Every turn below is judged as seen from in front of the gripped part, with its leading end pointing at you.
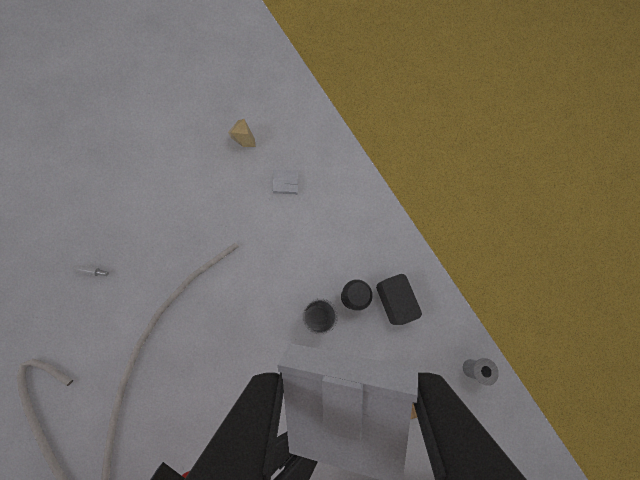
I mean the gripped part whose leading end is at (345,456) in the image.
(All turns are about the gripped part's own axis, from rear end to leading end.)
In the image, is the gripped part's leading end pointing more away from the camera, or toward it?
Away
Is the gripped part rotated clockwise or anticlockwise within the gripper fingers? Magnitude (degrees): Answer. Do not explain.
Anticlockwise, 16°
